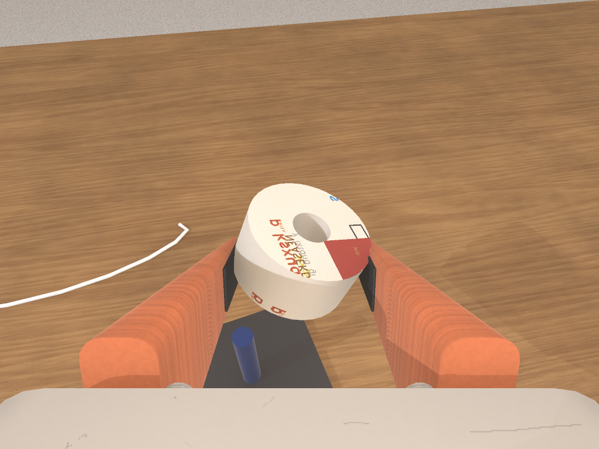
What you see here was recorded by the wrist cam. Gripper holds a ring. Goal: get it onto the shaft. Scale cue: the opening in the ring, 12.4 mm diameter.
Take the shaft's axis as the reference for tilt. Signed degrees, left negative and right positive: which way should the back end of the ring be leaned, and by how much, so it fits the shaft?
-20°
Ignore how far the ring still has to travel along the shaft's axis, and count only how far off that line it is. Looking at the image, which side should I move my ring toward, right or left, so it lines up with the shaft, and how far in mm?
Left, 21.3 mm
